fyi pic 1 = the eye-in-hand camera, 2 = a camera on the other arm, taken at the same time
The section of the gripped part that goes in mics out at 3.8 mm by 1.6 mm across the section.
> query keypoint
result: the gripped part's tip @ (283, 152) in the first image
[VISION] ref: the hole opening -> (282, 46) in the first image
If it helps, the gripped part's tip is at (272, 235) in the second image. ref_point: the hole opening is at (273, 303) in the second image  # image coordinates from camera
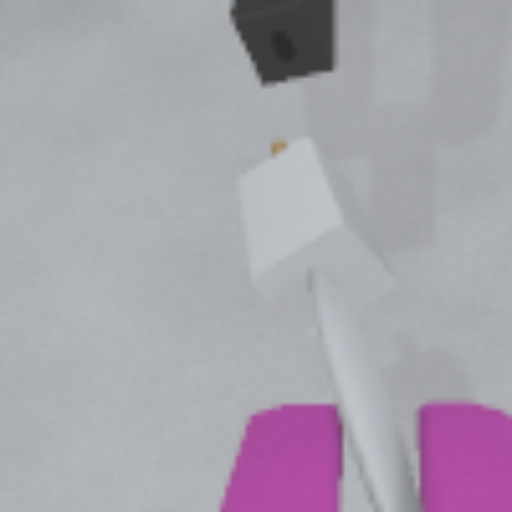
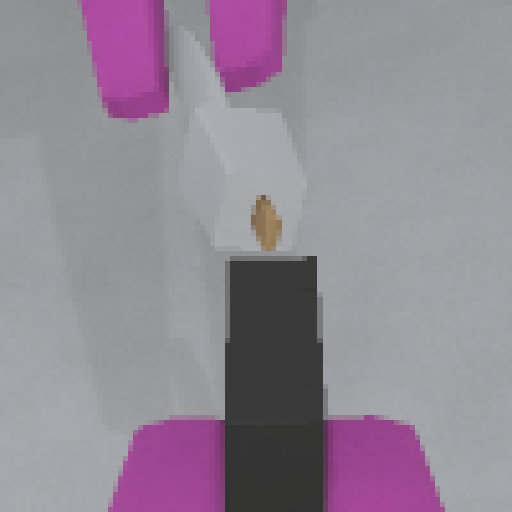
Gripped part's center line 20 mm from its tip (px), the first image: (330, 300)
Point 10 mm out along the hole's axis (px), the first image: (280, 115)
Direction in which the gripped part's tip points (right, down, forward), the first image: [-0.22, -0.48, 0.85]
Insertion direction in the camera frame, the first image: [0.02, -0.56, 0.83]
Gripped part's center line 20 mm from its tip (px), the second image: (225, 141)
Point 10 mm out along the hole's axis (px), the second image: (272, 244)
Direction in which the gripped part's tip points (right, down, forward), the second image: [0.25, 0.31, -0.92]
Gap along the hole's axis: 13.8 mm
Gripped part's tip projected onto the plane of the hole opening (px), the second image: (273, 316)
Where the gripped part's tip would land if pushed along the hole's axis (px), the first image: (287, 55)
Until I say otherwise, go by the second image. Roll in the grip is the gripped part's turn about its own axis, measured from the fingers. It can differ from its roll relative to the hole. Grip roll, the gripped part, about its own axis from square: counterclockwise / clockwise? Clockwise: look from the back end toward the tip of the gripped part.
Counterclockwise
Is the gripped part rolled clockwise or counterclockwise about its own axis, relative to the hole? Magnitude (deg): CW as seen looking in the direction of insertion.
Hard to tell from this view: somewhere between 4.0° clockwise and 29.0° counterclockwise. A closer look or another angle would help.
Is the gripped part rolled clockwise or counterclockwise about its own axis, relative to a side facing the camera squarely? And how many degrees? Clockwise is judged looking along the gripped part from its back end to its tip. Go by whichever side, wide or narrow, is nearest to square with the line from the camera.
Unclear from this view: somewhere between 11.0° counterclockwise and 44.0° counterclockwise. A closer look or another angle would help.
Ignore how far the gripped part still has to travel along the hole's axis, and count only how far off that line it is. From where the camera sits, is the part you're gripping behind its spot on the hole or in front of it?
Behind
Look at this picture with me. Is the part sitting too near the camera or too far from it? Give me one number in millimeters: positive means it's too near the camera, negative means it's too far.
-1.3 mm
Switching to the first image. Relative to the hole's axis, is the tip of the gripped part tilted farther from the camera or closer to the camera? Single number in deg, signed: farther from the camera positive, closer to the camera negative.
5.3
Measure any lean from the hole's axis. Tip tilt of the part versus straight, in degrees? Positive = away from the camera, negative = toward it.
+5.3°
